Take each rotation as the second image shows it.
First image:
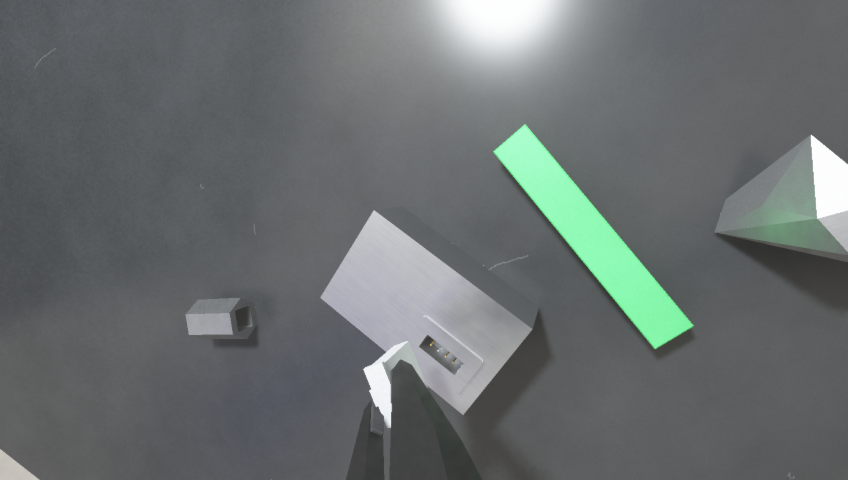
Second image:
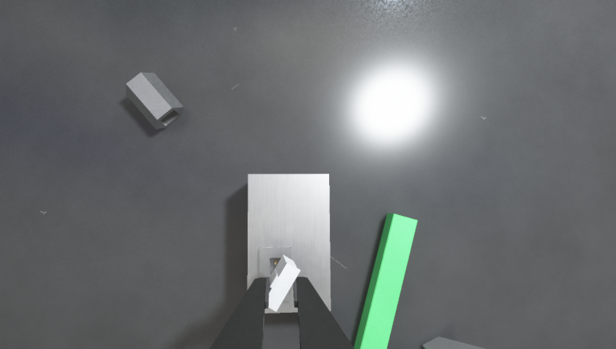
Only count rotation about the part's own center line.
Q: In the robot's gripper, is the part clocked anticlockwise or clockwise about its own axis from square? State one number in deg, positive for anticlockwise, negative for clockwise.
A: -31.7
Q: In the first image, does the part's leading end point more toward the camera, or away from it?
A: Away
